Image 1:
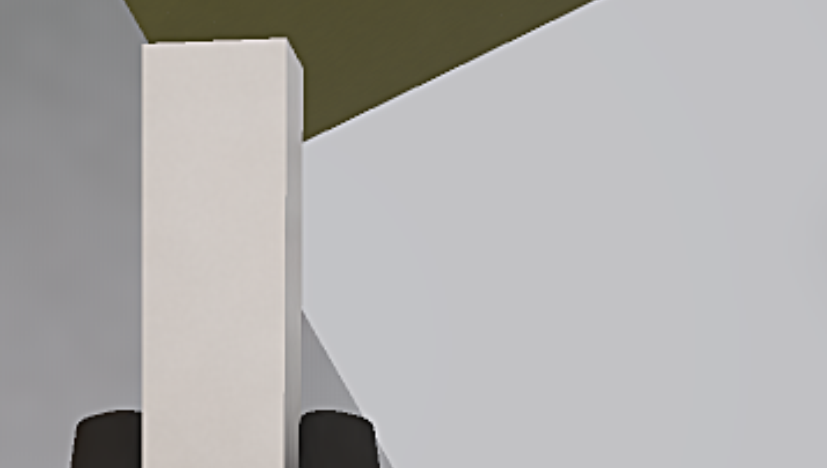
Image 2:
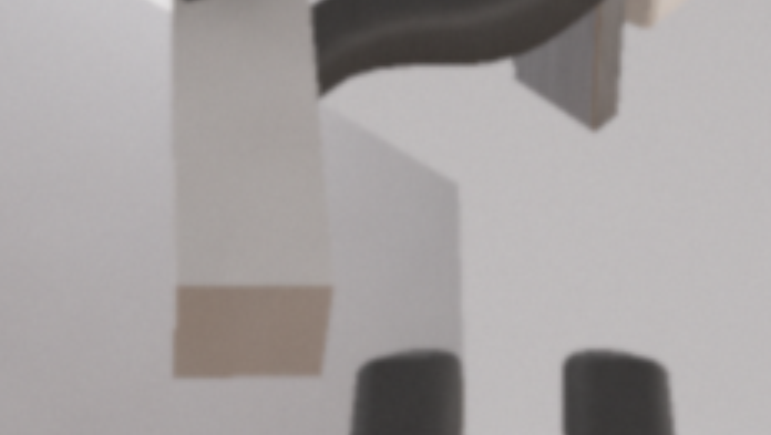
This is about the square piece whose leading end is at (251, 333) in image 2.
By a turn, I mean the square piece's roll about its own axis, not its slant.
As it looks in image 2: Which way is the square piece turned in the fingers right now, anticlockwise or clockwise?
clockwise

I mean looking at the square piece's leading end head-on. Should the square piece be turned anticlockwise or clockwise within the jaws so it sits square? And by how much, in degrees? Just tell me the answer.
11° anticlockwise
